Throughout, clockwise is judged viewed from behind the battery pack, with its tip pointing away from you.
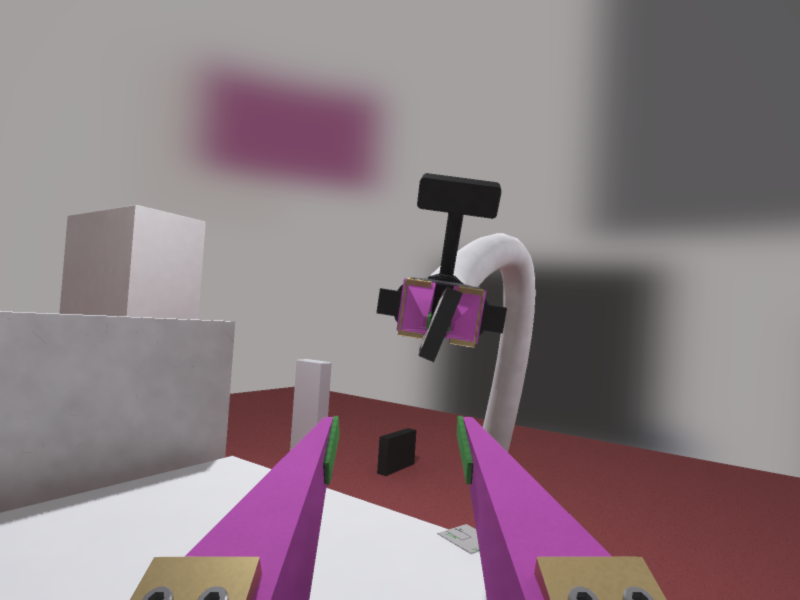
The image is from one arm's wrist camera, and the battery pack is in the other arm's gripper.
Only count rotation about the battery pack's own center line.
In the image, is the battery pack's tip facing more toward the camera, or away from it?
Toward
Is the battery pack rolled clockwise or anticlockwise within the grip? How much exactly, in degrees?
14 degrees anticlockwise
